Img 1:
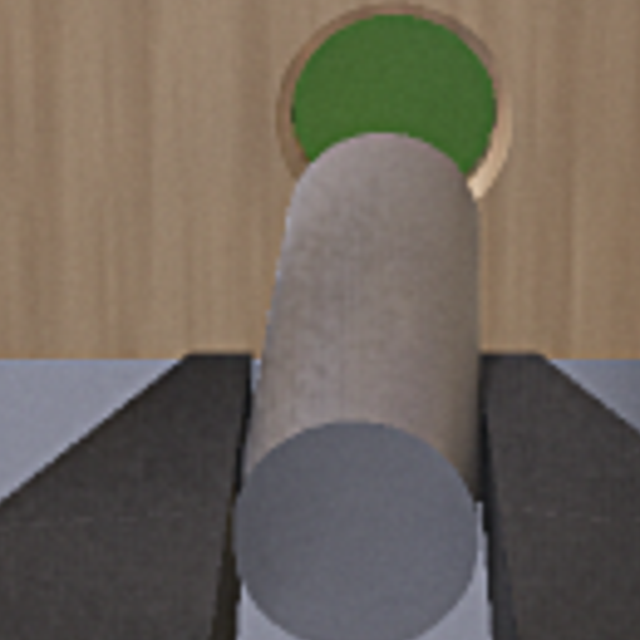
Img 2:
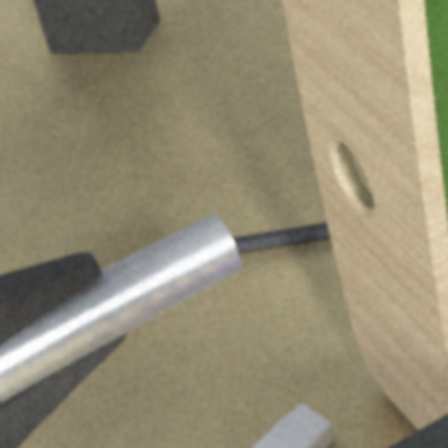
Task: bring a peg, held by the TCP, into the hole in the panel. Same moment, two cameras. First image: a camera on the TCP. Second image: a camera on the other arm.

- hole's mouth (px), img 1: (394, 118)
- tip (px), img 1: (383, 225)
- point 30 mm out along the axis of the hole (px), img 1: (398, 253)
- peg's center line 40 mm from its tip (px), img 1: (359, 487)
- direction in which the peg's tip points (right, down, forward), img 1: [0.03, -0.29, 0.96]
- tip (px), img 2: (226, 242)
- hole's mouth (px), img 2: (351, 178)
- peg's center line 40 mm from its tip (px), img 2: (17, 353)
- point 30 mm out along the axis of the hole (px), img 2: (203, 258)
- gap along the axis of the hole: 25.4 mm
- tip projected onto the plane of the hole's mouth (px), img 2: (351, 175)
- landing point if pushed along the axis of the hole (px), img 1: (381, 115)

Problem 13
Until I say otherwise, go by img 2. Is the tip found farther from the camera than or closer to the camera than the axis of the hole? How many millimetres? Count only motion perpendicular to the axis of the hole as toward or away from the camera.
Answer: closer, 0.7 mm

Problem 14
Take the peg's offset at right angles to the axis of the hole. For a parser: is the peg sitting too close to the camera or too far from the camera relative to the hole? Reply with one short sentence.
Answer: It is too close to the camera.

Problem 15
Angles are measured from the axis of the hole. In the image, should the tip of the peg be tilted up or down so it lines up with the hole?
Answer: up

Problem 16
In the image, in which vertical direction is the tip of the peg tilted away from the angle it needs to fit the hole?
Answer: Down

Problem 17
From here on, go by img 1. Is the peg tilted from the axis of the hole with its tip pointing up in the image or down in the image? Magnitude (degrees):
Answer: up, 1°
